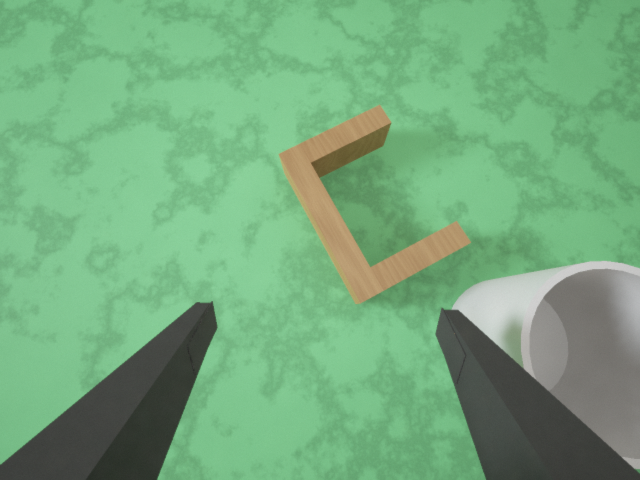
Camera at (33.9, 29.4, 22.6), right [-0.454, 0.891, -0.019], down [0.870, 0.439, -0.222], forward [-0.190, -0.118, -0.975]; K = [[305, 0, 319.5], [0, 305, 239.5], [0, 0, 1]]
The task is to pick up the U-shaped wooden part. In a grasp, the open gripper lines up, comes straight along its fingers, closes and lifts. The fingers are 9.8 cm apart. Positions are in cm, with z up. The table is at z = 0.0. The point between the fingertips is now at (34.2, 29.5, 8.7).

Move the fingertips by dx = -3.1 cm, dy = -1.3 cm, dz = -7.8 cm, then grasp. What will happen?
A finger hits the U-shaped wooden part on the way in.

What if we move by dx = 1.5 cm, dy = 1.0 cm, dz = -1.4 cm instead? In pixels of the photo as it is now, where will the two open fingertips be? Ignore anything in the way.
(227, 352) and (436, 359)

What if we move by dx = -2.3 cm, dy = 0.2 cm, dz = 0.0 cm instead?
(245, 271) and (461, 277)

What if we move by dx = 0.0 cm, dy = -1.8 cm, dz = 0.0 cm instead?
(181, 296) and (400, 302)

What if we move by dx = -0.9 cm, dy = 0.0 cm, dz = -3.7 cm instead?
(246, 299) and (420, 304)
